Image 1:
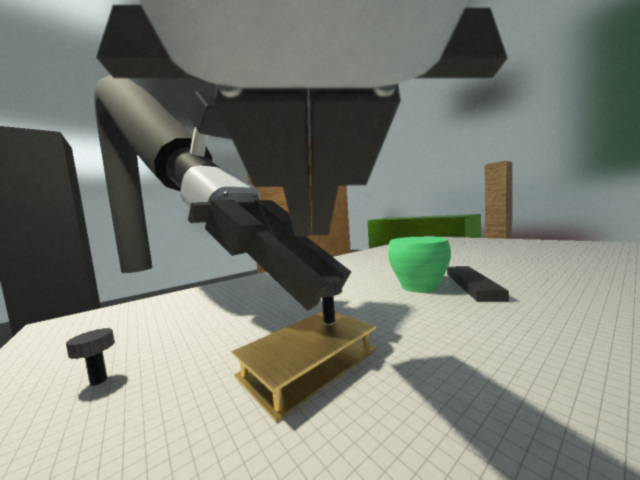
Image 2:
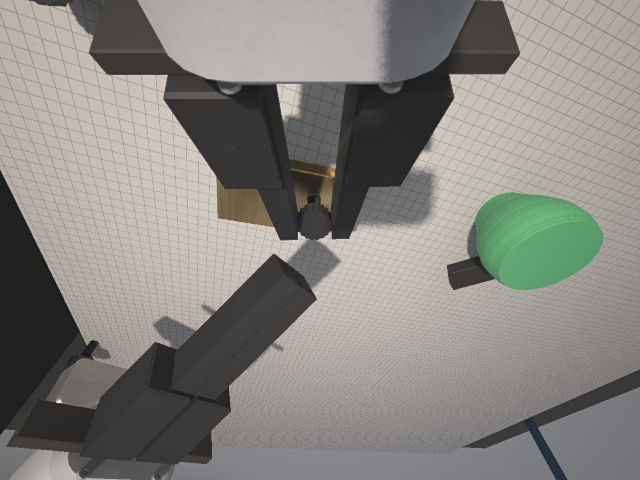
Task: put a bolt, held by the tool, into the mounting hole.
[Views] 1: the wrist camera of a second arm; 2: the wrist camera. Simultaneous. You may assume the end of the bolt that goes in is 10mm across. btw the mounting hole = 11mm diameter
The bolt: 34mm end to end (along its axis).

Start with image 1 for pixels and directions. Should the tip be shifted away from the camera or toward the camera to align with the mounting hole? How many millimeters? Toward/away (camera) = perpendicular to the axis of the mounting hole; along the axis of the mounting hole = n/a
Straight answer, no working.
0 mm
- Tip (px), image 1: (329, 321)
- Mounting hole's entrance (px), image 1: (328, 321)
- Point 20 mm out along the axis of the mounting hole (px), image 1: (327, 297)
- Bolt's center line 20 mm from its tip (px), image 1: (327, 297)
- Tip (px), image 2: (313, 200)
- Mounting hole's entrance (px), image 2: (313, 199)
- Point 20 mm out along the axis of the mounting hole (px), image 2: (314, 213)
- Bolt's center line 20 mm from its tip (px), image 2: (314, 214)
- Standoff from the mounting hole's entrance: 0 mm
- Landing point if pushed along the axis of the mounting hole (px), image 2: (313, 199)
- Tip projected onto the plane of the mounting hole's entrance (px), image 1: (329, 321)
